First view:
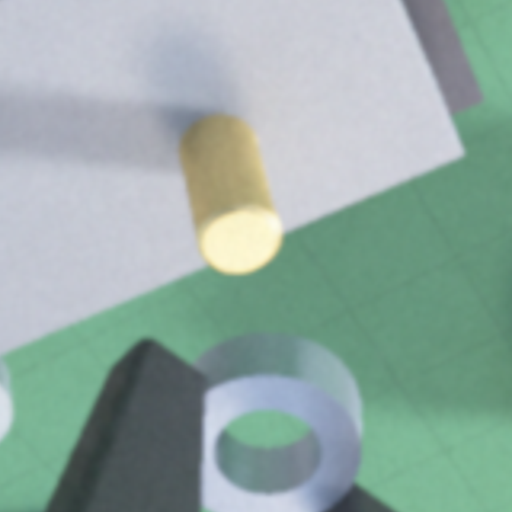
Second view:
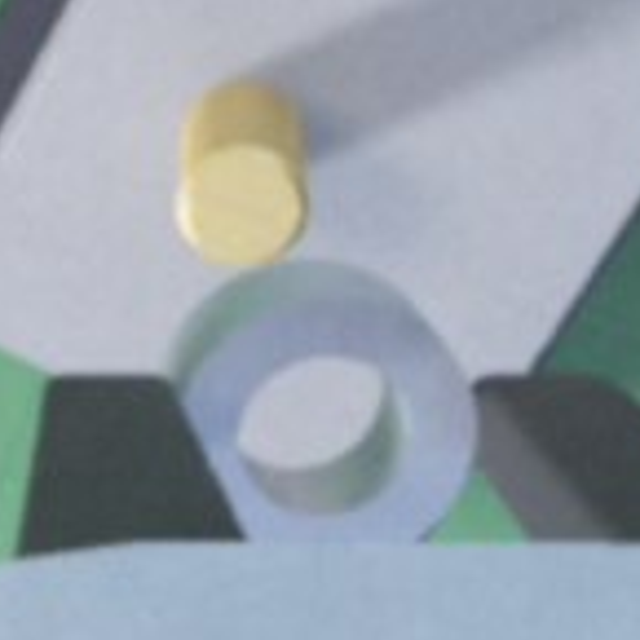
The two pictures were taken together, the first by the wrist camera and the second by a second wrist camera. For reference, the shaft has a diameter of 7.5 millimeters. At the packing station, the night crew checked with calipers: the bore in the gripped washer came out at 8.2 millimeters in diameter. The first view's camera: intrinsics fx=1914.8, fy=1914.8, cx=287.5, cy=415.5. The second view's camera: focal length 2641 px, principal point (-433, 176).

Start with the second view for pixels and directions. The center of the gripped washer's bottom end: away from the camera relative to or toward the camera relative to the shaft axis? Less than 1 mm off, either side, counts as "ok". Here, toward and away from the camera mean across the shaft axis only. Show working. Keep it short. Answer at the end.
The second view: leading end at (298, 392), shaft at (242, 209)
The first view: leading end at (267, 405), shaft at (239, 242)
Let g be the gap along the axis, d the offset away from the second view's camera, and s the offset to the right in the second view
s ≈ 2.6 mm
In the second view it looks 9.1 mm out along the axis: 0.32 g + 0.95 d - 0.02 s = 9.1
In the first view it looks 12.8 mm out along the axis: 0.62 g - 0.53 d - 0.57 s = 12.8
Solving: g = 24.3 mm, d = 1.5 mm
=> away
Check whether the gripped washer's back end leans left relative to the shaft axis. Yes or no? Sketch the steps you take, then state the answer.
Leading end at (298, 392)
10 mm back along its center line: (344, 470)
If it were straight, that would be at (302, 474)
The difference has a component of 42.2 px right
At about 22.35 px/mm, that's 42.2 / 22.35 = 1.9 mm
Its back end leans asin(1.9 / 10) = 11° that way, so its leading end points left
=> no
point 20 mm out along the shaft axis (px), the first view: (274, 394)
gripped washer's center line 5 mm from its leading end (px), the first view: (267, 445)
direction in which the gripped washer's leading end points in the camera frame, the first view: [0.00, -0.60, 0.80]
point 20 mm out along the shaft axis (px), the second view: (243, 333)
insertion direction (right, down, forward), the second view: [0.23, -0.31, 0.92]
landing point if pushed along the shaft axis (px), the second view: (289, 232)
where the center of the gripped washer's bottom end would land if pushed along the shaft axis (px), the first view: (226, 218)
